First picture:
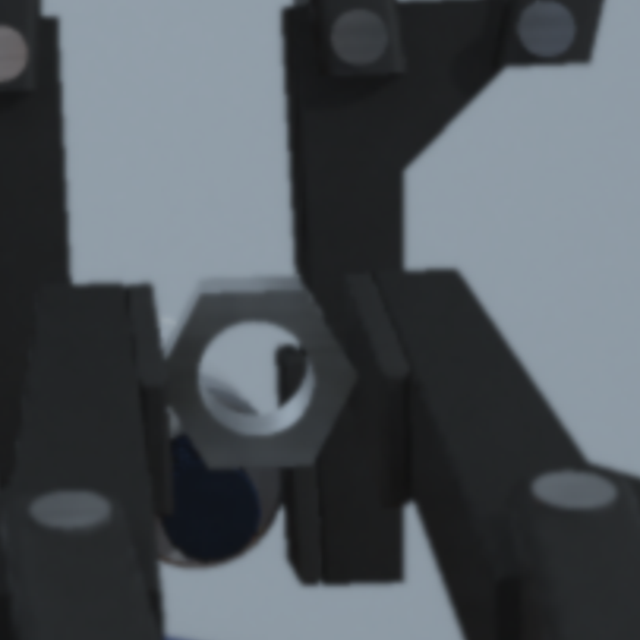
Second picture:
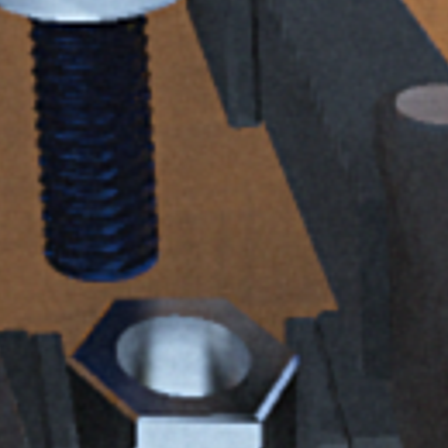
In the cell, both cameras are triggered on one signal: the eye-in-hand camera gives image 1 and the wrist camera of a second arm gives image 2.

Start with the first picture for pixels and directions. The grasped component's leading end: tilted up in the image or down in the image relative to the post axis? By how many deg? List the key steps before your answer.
Leading end at (252, 360)
10 mm back along its center line: (257, 388)
If it were straight, that would be at (264, 371)
The difference has a component of 16.7 px down in the image
At about 14.2 px/mm, that's 16.7 / 14.2 = 1.2 mm
Its back end leans asin(1.2 / 10) = 7° that way, so its leading end points up in the image
=> Up, 7 deg
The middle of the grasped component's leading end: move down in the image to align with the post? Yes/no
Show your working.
Leading end at (252, 360), post at (210, 511)
Gap along the axis ≈ 1.2 mm
Pushed straight on, it lands at (251, 359)
Its miss has a component of 152.3 px up in the image
Scale that way ≈ 13.39 px/mm
Offset = 152.3 / 13.39 = 11.4 mm
=> Yes
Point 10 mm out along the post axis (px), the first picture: (219, 531)
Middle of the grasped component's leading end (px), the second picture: (183, 355)
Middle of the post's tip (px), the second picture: (102, 257)
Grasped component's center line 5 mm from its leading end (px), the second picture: (181, 422)
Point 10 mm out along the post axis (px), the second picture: (110, 393)
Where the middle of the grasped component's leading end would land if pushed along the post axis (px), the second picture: (182, 337)
